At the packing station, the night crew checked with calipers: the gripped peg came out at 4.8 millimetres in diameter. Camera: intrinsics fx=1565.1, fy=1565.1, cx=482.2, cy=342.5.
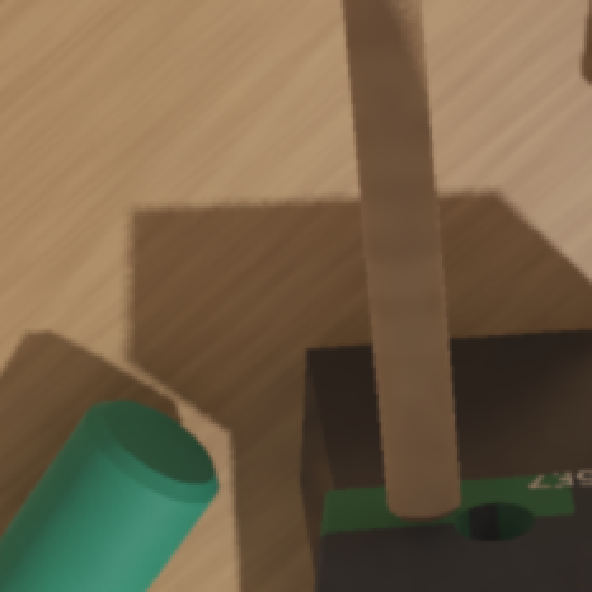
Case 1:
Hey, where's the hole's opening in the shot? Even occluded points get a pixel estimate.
(494, 521)

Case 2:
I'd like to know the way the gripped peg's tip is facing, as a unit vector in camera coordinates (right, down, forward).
[0.07, 0.96, 0.26]

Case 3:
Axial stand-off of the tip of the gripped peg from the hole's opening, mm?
1.3 mm

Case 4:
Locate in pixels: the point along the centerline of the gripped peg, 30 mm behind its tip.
(385, 50)

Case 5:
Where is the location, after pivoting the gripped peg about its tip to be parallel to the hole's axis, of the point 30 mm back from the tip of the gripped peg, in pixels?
(384, 59)

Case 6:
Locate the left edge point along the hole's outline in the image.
(454, 524)

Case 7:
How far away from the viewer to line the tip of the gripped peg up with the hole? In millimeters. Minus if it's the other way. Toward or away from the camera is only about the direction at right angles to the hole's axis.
+0.3

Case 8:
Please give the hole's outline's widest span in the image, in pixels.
80 px

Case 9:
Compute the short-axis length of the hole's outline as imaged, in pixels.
39 px

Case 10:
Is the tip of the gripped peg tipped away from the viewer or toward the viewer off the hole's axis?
Toward

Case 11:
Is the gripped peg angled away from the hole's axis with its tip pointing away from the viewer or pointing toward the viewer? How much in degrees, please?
Toward, 7.2°

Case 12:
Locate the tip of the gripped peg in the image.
(425, 511)

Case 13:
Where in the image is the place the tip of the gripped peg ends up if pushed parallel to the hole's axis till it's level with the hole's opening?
(426, 529)
